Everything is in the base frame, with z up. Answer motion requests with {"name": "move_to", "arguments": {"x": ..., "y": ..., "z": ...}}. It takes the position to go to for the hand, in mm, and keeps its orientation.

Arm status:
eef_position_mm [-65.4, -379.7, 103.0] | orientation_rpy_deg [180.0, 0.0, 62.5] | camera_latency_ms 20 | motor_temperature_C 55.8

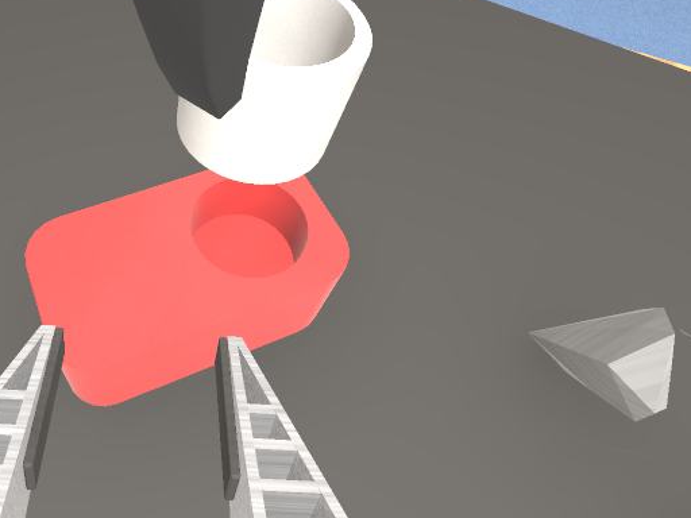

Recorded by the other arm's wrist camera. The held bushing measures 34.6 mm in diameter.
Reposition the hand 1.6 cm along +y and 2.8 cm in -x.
{"name": "move_to", "arguments": {"x": -93.4, "y": -363.7, "z": 103.0}}

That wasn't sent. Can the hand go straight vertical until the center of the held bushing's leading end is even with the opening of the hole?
{"name": "move_to", "arguments": {"x": -65.4, "y": -379.7, "z": 60.2}}
